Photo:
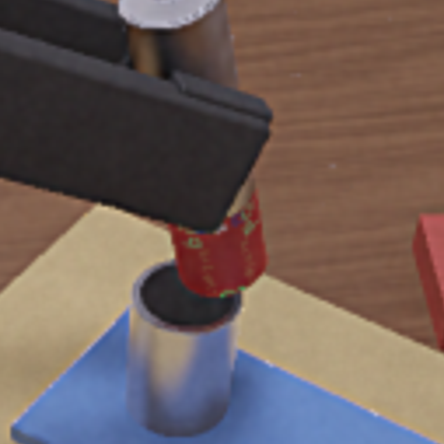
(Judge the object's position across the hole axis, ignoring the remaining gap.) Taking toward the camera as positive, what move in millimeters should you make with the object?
6 mm
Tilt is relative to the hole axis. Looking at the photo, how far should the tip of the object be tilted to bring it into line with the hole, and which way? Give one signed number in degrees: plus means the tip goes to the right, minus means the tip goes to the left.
-13°
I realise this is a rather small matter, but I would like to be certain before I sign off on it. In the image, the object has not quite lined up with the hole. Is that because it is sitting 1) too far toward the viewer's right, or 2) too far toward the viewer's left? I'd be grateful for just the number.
1
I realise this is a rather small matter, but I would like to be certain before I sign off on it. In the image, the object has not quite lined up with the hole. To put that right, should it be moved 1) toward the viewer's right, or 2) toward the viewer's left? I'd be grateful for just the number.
2
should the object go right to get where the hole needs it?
no
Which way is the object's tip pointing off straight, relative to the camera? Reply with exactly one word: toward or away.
away
